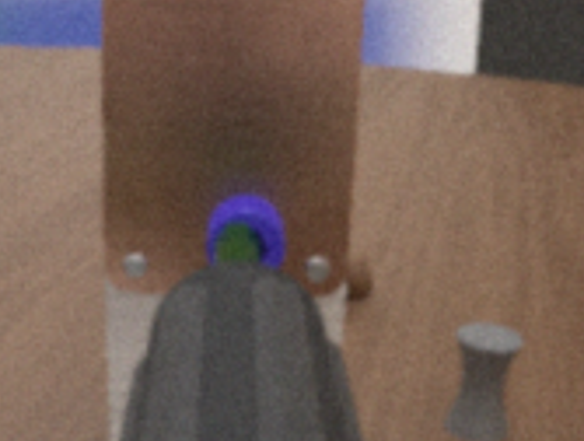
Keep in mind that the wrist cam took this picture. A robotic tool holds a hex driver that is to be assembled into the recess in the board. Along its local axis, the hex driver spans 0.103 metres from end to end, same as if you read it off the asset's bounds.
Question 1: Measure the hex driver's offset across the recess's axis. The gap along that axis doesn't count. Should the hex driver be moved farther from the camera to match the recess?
Yes
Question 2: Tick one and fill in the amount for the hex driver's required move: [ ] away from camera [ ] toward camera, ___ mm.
Away from camera, 1.8 mm
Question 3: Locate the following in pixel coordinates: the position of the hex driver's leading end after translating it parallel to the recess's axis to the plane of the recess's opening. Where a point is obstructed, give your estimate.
[236, 238]
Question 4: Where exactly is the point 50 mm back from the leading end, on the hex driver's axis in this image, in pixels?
[238, 377]
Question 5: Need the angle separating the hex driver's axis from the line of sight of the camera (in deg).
18.5 degrees
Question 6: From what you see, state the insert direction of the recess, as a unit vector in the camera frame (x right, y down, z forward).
[-0.02, -0.41, 0.91]
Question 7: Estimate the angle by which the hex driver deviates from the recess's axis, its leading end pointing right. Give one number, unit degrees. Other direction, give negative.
0.1
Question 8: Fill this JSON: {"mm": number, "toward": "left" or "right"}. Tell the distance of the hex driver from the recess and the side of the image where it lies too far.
{"mm": 1.5, "toward": "left"}
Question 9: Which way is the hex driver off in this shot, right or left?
It's off to the left.
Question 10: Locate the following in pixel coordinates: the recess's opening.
[246, 249]
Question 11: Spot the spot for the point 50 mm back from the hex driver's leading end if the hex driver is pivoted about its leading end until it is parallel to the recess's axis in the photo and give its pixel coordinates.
[239, 374]
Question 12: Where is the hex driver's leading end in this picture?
[236, 239]
